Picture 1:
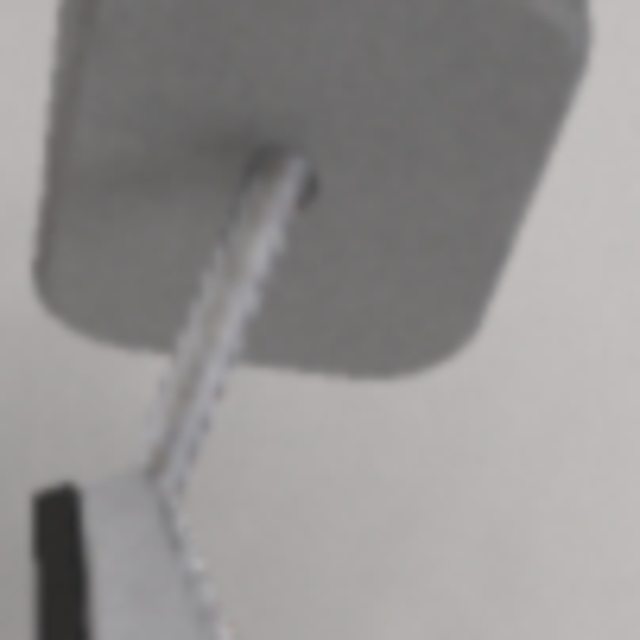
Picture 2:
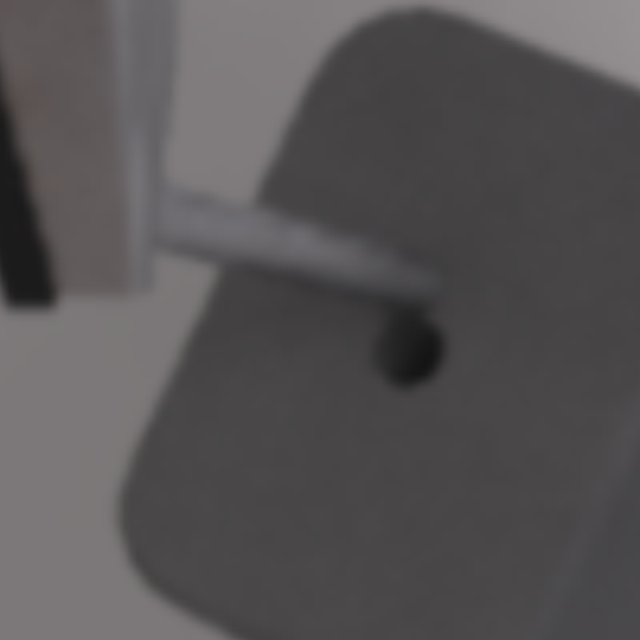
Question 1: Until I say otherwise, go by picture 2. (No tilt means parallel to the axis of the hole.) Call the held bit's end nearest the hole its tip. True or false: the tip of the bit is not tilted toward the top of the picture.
False

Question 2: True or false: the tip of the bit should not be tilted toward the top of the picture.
True

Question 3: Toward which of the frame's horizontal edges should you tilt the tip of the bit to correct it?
Toward the bottom edge

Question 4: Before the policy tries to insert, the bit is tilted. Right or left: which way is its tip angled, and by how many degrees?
Right, 21 degrees

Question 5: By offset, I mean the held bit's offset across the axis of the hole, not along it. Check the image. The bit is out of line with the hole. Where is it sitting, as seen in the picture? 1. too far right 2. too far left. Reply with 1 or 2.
1

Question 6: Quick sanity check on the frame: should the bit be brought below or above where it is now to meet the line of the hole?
Below

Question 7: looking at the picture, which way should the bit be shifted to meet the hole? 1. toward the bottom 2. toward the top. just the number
1

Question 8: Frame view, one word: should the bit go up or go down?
down
